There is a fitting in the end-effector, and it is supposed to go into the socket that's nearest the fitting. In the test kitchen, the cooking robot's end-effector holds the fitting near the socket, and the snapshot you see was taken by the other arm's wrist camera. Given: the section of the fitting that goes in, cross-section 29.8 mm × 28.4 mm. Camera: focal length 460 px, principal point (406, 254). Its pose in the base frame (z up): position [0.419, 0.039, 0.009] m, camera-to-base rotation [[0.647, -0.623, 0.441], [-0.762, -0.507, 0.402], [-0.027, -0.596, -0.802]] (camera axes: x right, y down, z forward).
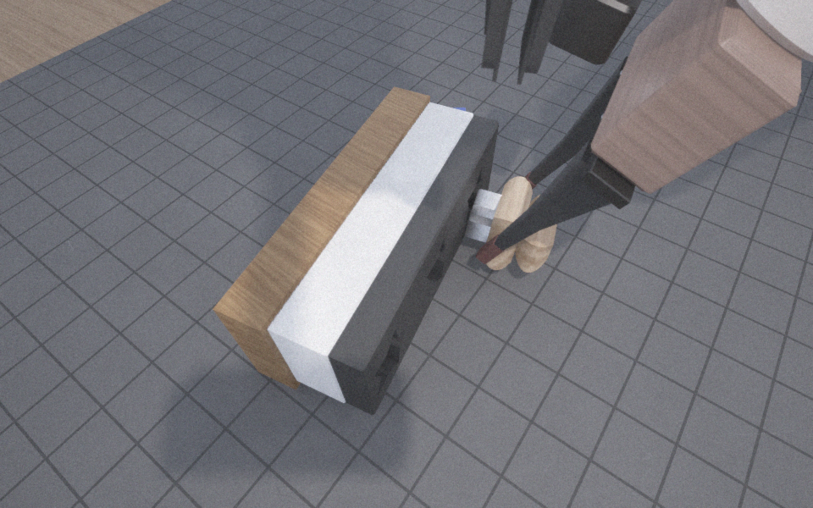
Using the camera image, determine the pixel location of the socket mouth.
(475, 196)
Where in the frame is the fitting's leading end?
(472, 212)
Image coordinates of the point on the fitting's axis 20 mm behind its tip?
(503, 221)
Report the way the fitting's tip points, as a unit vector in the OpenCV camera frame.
[-0.94, -0.30, 0.17]
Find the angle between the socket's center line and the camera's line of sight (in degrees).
80
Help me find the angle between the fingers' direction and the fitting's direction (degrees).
68
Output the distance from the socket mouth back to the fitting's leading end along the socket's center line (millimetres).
1.6
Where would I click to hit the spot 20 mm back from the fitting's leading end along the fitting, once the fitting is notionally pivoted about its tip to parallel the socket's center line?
(503, 222)
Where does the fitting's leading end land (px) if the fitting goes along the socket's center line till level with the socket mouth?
(469, 211)
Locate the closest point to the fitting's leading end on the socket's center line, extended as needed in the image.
(477, 197)
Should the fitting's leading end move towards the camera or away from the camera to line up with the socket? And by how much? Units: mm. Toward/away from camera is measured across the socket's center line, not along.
Unclear from this view: probably between 8.0 mm towards and 7.0 mm away. I'd look again from closer, or from another side.
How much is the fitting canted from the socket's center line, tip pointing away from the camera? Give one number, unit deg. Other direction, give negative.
-6
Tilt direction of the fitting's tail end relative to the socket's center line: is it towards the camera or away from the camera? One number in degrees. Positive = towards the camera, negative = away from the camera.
-6
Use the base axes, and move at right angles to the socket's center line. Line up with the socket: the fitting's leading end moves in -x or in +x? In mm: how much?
8.1 mm +x
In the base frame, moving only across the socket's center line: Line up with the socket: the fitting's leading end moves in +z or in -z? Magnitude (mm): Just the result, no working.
5.3 mm +z
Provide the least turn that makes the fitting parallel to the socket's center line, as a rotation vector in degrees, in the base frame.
[-3, -1, -5]
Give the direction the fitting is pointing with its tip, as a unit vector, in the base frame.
[-0.34, 0.94, 0.06]
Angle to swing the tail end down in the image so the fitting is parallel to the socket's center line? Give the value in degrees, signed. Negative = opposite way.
1
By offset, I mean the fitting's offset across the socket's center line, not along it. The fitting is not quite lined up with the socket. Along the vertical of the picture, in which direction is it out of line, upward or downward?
Downward
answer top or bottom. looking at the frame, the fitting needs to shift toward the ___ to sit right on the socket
top
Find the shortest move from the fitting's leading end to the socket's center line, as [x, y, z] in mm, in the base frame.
[8.1, 2.2, 5.3]
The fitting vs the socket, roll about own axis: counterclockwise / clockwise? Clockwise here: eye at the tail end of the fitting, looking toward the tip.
clockwise
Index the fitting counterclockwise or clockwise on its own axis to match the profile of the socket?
counterclockwise
